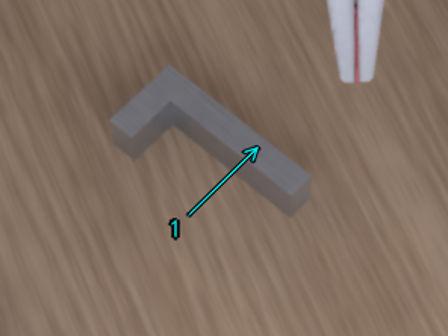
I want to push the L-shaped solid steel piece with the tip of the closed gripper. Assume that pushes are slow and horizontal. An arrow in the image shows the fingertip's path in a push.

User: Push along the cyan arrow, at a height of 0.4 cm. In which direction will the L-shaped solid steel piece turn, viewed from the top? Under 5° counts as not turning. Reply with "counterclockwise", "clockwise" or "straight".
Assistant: counterclockwise
